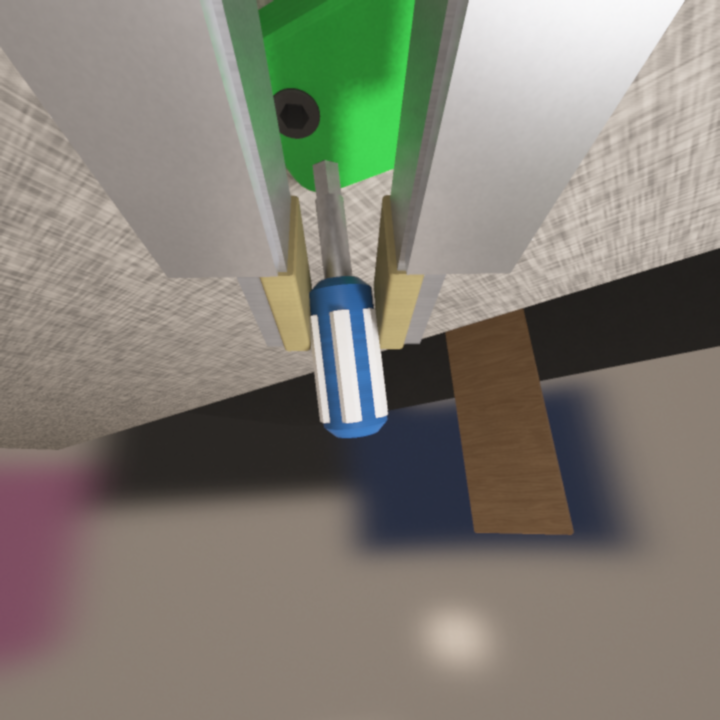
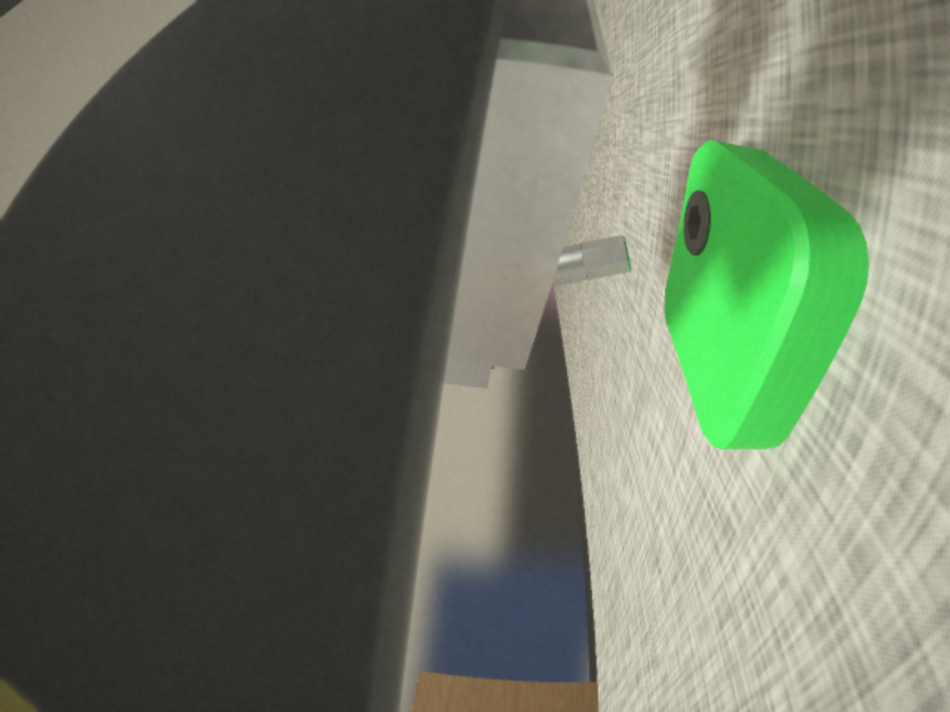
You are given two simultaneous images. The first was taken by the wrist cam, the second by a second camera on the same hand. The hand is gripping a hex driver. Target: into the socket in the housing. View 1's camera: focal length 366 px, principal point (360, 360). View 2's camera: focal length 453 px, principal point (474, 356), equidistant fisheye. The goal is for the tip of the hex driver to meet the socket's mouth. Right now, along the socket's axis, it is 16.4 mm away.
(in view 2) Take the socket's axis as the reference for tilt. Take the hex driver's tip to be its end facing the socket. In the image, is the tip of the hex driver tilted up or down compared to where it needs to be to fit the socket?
up
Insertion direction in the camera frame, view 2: [0.99, 0.05, -0.10]
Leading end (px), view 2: (628, 252)
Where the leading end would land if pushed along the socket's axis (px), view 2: (696, 259)
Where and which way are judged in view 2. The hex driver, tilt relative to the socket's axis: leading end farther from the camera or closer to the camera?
Closer
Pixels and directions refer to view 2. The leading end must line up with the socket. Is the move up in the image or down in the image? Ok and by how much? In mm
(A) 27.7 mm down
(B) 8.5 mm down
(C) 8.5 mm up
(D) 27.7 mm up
C
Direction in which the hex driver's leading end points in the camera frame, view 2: [0.92, -0.16, -0.36]
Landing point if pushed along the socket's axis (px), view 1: (323, 125)
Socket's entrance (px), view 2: (693, 222)
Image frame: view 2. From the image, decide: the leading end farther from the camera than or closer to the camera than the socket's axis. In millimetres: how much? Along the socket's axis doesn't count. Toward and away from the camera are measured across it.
3.5 mm closer
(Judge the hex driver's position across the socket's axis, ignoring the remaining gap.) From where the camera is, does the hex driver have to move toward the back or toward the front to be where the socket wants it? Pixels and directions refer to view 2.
back
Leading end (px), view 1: (325, 166)
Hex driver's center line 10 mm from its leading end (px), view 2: (584, 261)
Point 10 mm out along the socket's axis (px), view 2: (653, 217)
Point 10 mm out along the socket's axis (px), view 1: (294, 141)
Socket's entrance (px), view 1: (294, 116)
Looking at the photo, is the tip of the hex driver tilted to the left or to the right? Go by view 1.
To the left.
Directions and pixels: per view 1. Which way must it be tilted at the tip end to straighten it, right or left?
right
